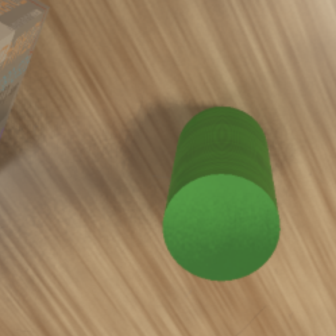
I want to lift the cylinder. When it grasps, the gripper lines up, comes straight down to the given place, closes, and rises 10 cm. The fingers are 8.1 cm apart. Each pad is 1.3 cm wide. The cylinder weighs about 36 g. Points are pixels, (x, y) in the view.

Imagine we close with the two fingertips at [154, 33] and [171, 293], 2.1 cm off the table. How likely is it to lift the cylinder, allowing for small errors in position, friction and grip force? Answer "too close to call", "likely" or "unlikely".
too close to call
